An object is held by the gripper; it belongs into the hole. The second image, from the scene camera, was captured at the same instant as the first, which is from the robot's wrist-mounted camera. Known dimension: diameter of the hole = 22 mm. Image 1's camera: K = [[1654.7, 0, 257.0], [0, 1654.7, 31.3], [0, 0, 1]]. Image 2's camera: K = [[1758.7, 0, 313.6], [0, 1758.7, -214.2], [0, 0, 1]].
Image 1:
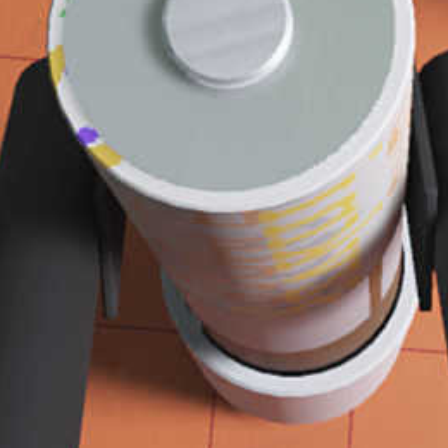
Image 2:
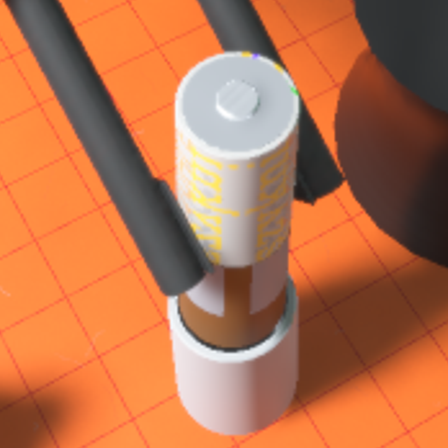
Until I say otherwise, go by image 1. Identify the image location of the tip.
x=291, y=261
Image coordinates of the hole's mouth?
x=291, y=262
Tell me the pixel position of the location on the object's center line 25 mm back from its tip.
x=275, y=204
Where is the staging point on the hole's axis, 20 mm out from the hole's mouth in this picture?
x=288, y=221
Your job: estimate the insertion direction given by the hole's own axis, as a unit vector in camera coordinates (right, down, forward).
[0.03, 0.30, 0.95]
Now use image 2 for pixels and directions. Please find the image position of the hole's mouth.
x=232, y=299
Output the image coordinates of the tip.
x=232, y=298
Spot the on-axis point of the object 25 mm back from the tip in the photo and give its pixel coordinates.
x=234, y=235
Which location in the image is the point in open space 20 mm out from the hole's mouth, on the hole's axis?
x=229, y=250
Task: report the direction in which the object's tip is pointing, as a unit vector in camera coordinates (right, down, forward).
[-0.05, 0.68, 0.73]
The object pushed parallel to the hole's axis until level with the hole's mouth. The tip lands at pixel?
x=232, y=299
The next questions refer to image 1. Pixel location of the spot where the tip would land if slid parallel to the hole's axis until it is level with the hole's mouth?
x=291, y=262
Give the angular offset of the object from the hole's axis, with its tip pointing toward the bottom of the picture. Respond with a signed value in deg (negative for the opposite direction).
1
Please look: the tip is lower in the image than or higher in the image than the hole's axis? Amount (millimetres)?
0.0 mm
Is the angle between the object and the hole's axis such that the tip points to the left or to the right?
Right
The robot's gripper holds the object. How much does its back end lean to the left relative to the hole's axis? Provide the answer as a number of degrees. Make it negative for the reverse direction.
2
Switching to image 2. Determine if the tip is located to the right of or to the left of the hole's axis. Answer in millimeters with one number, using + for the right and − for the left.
0.0
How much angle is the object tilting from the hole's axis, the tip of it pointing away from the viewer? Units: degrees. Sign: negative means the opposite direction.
0
